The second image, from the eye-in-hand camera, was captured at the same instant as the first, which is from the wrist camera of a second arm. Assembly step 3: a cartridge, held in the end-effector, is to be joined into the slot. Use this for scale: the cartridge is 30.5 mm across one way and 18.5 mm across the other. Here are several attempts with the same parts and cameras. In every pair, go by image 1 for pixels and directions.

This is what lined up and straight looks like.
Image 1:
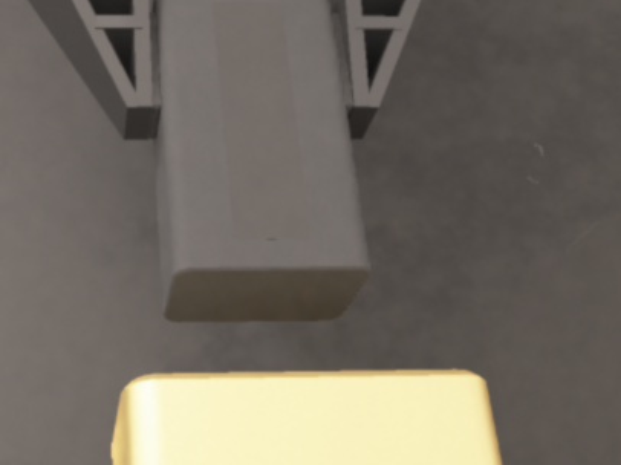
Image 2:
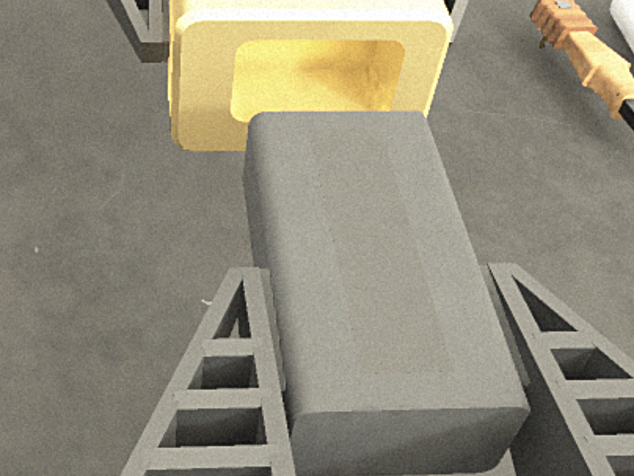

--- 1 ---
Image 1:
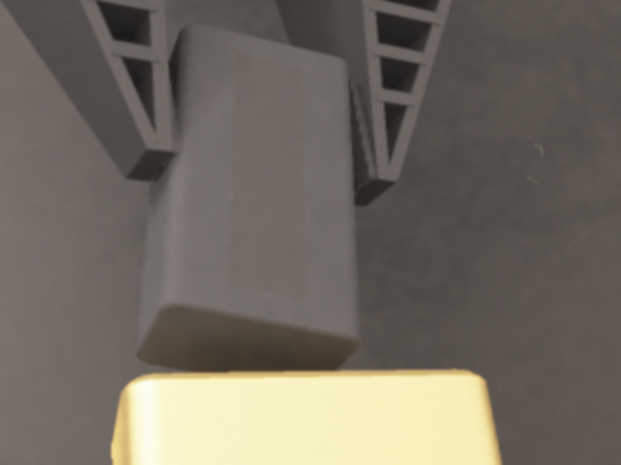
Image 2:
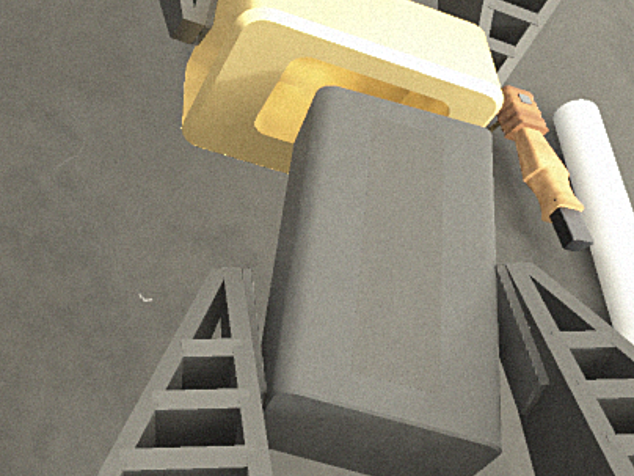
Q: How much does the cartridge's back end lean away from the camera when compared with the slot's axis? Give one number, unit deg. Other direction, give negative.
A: 7

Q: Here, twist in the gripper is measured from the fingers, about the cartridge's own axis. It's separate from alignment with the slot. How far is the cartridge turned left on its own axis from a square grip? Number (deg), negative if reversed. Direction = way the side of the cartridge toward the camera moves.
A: 8

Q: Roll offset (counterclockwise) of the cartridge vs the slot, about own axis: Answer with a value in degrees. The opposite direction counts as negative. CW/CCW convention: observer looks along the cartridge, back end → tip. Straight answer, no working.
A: 10

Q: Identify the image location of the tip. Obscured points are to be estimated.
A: (244,352)

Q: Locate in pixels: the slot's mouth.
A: (274,406)

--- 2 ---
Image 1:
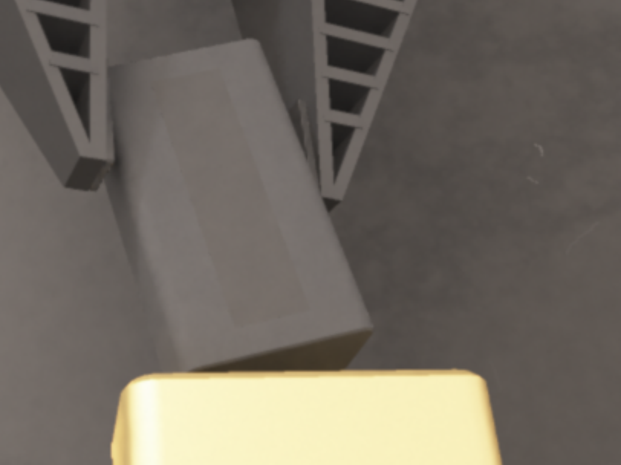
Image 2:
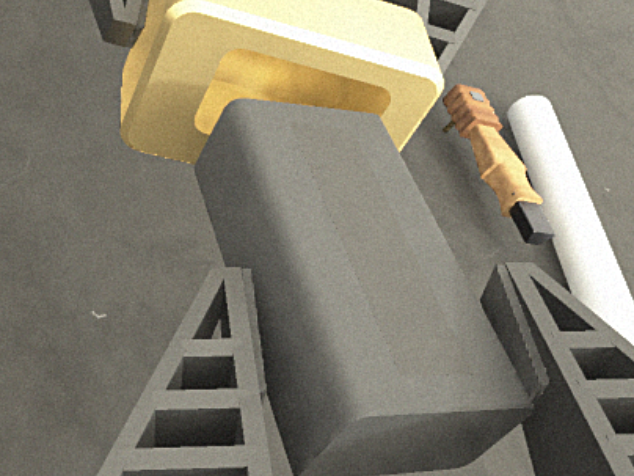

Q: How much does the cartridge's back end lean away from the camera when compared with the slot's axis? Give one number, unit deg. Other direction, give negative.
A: -3

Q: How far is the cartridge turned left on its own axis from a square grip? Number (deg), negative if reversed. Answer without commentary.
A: 19

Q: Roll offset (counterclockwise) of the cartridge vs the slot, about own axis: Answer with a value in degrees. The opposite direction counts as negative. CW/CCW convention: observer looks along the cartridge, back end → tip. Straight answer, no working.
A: -1

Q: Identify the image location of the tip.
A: (270,372)

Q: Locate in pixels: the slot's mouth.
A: (274,406)

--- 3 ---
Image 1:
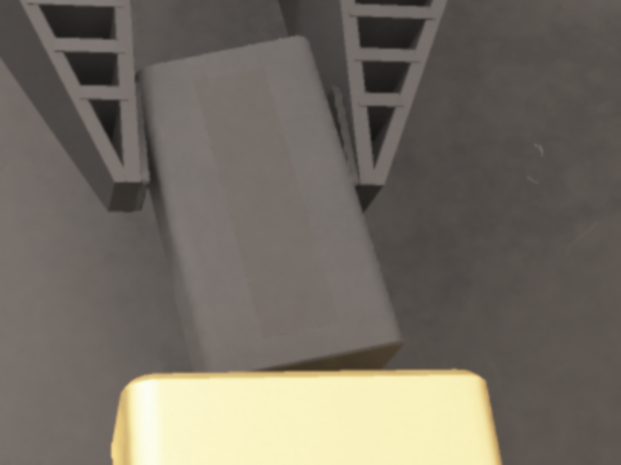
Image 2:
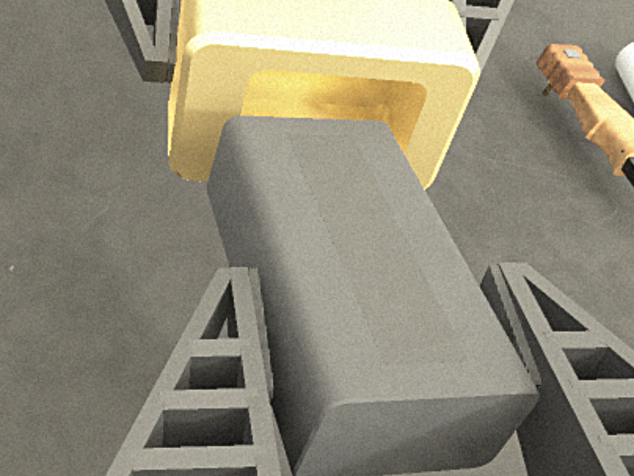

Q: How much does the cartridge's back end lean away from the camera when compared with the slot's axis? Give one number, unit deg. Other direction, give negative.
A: -6

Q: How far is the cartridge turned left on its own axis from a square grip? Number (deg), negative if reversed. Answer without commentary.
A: 9

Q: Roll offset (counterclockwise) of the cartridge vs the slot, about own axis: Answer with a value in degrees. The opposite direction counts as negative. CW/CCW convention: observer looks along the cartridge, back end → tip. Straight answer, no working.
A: -5

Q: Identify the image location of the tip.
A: (298,379)

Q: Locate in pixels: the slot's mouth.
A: (274,406)
